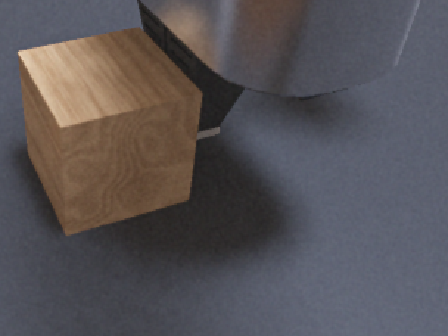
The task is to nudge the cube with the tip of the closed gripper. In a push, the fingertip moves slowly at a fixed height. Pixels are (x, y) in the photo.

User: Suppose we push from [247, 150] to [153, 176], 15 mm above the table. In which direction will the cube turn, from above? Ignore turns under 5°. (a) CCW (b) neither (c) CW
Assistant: c
